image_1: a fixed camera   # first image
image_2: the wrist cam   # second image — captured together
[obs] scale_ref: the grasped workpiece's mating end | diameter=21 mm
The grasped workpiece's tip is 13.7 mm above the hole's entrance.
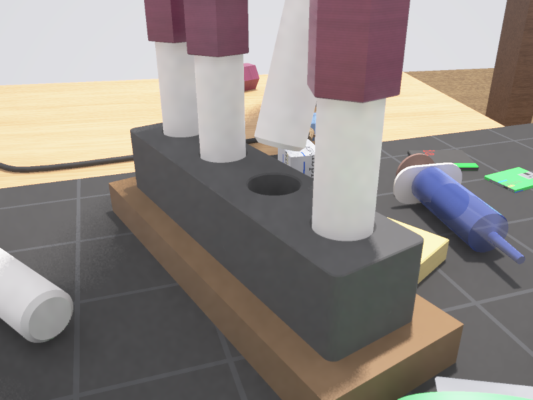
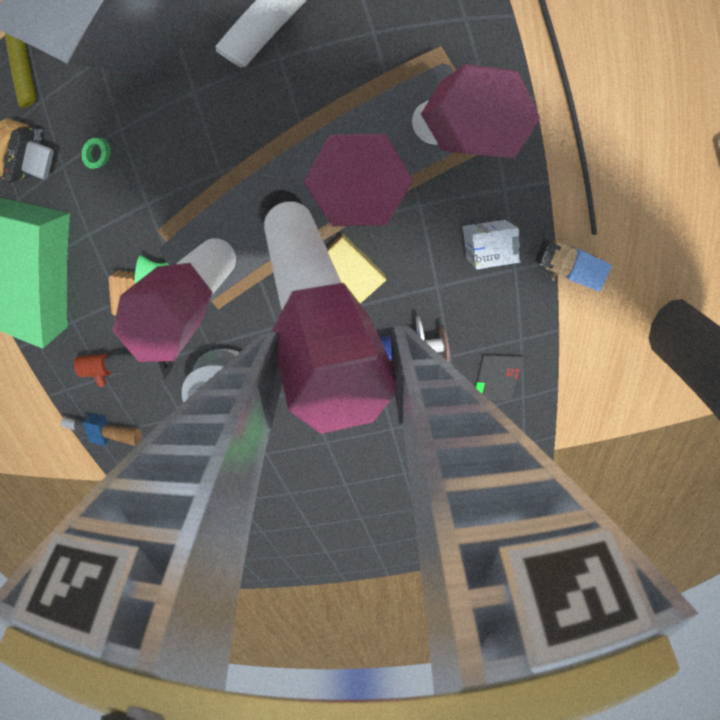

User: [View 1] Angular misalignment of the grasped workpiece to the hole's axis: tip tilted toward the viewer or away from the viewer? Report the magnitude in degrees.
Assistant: Toward, 17 degrees

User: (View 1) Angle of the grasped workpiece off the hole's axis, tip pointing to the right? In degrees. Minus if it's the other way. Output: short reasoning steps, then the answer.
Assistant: Tip at (278, 146)
50 mm back along its center line: (308, 19)
If it were straight, that would be at (279, 14)
The difference has a component of 30.4 px to the right
At about 2.69 px/mm, that's 30.4 / 2.69 = 11.3 mm
Its back end leans asin(11.3 / 50) = 13° that way, so its tip points to the left
Answer: -13

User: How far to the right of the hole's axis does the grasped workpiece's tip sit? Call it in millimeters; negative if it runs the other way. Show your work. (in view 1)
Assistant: Tip at (278, 146), hole at (274, 183)
Gap along the axis ≈ 13.7 mm
Pushed straight in, it lands at (278, 178)
Its miss has a component of 4.4 px to the right
Scale that way ≈ 2.45 px/mm
Offset = 4.4 / 2.45 = 1.8 mm
Answer: +1.8

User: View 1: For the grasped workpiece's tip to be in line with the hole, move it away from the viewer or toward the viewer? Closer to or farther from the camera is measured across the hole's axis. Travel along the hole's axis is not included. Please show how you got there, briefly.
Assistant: View 1: tip at (278, 146), hole at (274, 183)
View 2: tip at (287, 222), hole at (281, 212)
Let g be the gap along the axis, d the offset away from view 1's camera, and s the offset to the right in view 1
s ≈ 1.8 mm
In view 1 it looks 14.7 mm out along the axis: 0.91 g + 0.41 d = 14.7
In view 2 it looks 1.0 mm out along the axis: 0.24 g - 0.67 d + 0.71 s = 1.0
Solving: g = 13.7 mm, d = 5.3 mm
Answer: Toward
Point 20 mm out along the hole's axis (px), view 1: (274, 136)
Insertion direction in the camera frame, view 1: [0.01, 0.90, 0.44]
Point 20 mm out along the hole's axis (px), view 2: (273, 220)
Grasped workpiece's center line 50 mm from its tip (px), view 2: (308, 284)
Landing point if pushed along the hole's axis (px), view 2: (292, 216)

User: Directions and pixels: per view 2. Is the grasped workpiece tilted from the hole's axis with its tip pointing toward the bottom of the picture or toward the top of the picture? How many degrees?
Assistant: Up, 14 degrees

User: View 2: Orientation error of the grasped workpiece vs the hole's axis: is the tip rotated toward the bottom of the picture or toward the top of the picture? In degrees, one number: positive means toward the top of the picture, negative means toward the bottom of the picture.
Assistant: +14

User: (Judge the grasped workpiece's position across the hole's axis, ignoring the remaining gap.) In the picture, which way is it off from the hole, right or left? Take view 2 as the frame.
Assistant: right

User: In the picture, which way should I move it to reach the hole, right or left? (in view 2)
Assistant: left
